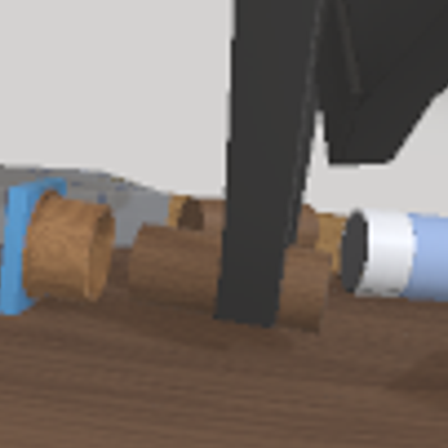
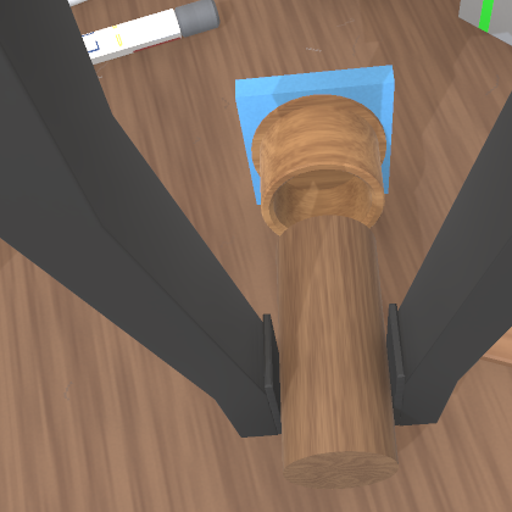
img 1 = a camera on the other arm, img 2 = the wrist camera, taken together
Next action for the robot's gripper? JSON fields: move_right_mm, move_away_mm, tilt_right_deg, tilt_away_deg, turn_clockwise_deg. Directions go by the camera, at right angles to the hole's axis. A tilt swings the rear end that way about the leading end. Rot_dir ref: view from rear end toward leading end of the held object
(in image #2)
{"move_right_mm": 0.0, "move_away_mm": -0.1, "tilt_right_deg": 0, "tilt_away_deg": 0, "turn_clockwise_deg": 0}
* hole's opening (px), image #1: (100, 255)
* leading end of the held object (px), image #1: (138, 262)
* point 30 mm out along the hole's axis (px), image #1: (198, 272)
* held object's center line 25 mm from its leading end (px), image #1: (220, 276)
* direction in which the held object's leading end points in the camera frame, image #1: [-0.95, -0.14, 0.26]
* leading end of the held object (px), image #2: (325, 248)
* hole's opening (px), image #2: (323, 208)
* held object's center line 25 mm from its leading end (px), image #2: (332, 339)
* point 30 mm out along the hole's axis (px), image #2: (330, 313)
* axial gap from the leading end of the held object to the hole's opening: 12 mm
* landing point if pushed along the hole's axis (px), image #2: (323, 208)
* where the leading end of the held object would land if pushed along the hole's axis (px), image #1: (100, 255)
